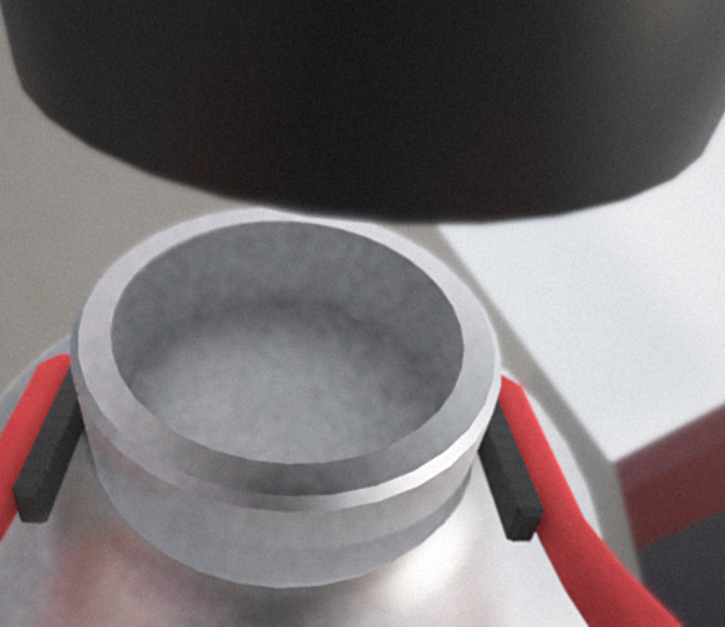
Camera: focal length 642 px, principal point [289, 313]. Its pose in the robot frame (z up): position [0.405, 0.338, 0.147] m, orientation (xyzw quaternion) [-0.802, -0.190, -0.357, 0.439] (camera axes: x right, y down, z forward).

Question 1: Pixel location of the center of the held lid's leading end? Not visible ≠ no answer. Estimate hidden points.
[358, 46]
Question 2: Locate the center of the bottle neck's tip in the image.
[289, 317]
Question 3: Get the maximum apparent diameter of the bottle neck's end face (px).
416 px
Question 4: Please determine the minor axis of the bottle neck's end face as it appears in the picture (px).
286 px
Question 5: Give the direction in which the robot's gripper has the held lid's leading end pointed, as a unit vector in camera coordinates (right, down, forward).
[-0.06, 0.75, 0.66]
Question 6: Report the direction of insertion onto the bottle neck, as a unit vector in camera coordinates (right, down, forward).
[-0.06, 0.74, 0.67]
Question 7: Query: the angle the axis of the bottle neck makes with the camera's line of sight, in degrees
48°
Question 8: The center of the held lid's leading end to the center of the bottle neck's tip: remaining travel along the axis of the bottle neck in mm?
21.8 mm
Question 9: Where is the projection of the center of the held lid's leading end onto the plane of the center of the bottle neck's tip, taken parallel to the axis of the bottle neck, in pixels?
[325, 307]
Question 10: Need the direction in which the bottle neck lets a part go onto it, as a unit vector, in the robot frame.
[0.69, 0.16, -0.70]
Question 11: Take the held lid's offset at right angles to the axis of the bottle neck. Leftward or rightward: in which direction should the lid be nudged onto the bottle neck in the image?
Leftward
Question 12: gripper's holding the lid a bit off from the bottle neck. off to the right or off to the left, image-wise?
to the right
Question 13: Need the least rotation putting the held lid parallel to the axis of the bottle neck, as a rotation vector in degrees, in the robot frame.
[0, 0, 0]
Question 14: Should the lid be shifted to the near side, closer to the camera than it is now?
Yes
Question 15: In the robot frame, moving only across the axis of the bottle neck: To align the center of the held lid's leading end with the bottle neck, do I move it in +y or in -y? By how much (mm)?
-y, 1.5 mm
